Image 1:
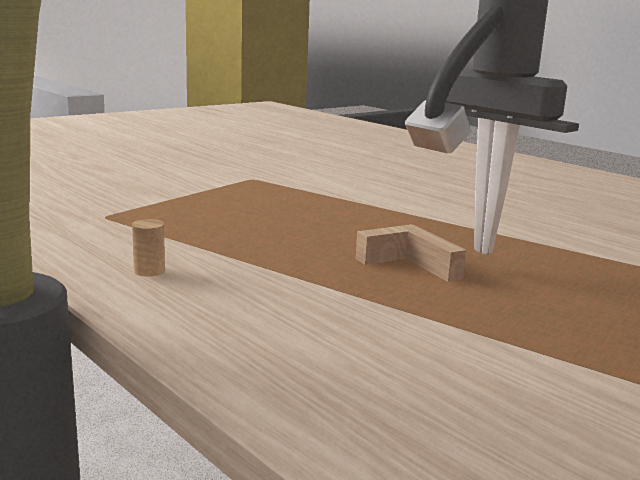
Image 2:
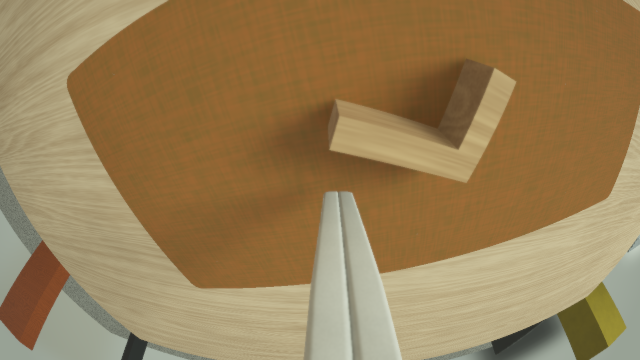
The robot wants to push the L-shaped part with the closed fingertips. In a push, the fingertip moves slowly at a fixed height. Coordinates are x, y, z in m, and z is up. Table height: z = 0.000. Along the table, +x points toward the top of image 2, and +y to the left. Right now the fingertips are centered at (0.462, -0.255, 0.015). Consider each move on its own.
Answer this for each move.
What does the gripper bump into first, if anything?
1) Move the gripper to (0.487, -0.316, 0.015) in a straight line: The L-shaped part
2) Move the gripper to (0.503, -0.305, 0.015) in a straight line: The L-shaped part
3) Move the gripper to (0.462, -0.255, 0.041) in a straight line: Nothing
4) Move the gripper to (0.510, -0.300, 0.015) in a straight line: The L-shaped part
